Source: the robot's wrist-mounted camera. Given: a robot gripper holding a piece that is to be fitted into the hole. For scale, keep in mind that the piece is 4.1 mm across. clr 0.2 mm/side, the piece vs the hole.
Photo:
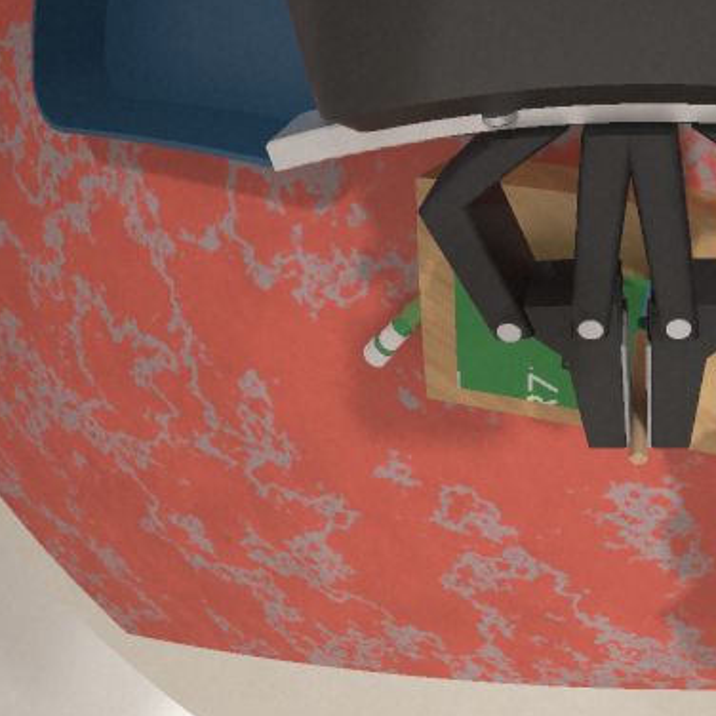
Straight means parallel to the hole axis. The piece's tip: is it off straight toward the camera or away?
Toward, by 10°.
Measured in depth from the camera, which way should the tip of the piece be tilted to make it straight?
Away from the camera
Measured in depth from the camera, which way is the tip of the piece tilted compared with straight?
Toward the camera
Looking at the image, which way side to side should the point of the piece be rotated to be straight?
Right
